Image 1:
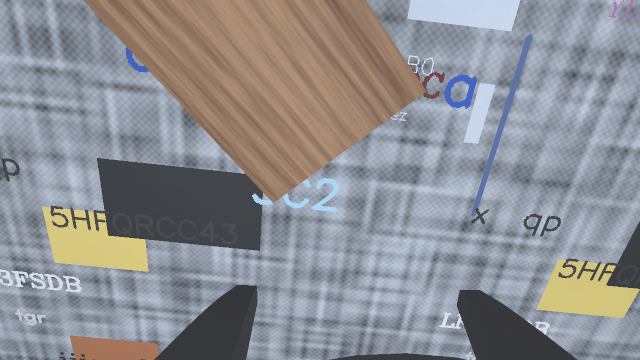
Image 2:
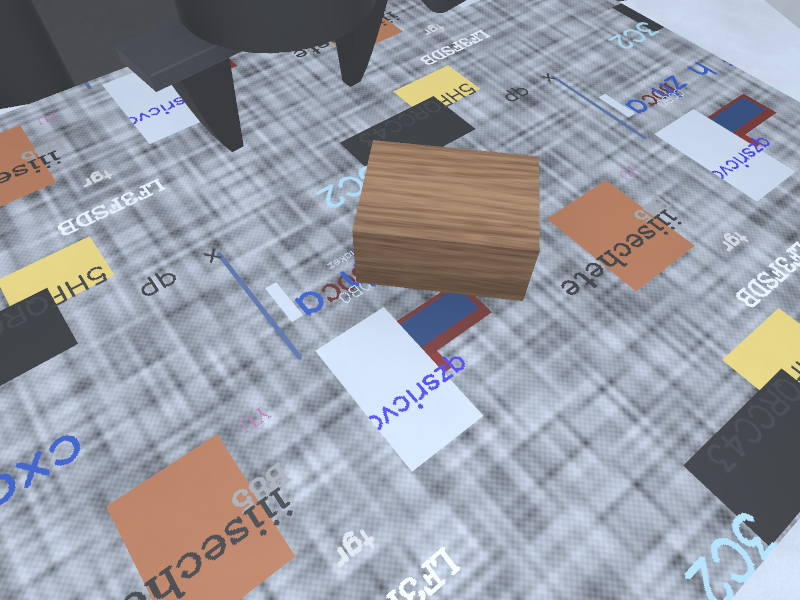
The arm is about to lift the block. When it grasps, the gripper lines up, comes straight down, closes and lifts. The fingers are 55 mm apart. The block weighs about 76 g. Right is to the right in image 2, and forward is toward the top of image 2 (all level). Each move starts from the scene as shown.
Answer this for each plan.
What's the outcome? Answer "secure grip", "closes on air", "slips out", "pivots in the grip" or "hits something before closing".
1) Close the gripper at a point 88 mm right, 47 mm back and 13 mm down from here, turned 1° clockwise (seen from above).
closes on air
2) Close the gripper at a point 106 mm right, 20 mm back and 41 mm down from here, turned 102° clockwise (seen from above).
slips out
